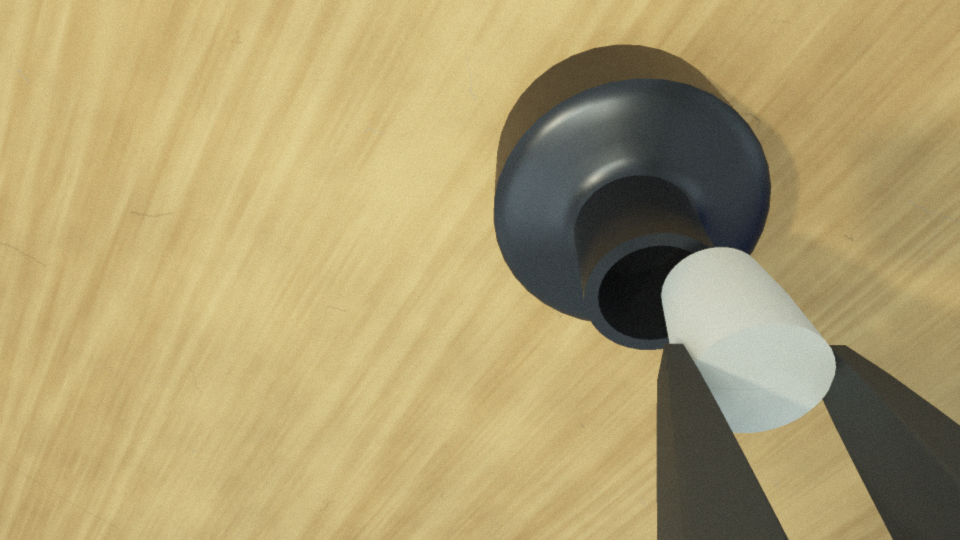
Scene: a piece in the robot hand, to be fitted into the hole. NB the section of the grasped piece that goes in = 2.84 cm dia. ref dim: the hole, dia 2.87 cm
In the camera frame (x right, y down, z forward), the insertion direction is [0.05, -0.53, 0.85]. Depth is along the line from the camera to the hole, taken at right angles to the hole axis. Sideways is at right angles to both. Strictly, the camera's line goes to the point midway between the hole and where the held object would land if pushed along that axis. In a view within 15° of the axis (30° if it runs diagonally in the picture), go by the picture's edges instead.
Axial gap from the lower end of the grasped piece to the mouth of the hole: 1.6 mm
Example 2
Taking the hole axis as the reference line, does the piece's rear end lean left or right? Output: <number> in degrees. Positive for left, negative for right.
-1.5
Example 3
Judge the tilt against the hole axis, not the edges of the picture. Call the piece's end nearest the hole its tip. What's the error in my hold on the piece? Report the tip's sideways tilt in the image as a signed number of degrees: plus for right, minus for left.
-1.5°
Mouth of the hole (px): (655, 294)
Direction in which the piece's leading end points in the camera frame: [0.01, -0.54, 0.84]
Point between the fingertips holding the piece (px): (748, 359)
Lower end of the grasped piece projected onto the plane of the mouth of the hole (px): (710, 286)
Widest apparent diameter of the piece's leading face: 104 px
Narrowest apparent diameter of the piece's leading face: 78 px
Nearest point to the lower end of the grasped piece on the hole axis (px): (656, 298)
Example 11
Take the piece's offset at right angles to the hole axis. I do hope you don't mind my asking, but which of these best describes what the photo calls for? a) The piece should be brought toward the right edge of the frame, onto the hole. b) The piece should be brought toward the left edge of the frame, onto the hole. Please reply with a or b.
b
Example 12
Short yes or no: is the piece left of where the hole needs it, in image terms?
No
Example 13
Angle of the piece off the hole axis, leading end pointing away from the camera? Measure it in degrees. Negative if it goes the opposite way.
-1.9
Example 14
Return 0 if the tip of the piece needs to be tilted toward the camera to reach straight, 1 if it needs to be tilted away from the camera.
1
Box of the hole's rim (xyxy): [598, 245, 713, 339]
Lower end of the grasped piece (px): (711, 289)
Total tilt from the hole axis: 2.5 degrees
